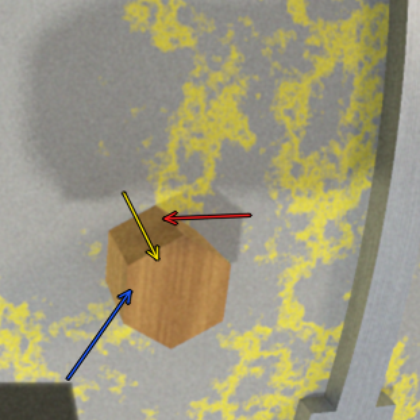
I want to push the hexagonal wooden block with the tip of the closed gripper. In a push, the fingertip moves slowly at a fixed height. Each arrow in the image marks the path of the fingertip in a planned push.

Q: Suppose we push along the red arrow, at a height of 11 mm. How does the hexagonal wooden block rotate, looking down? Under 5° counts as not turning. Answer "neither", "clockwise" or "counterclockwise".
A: counterclockwise
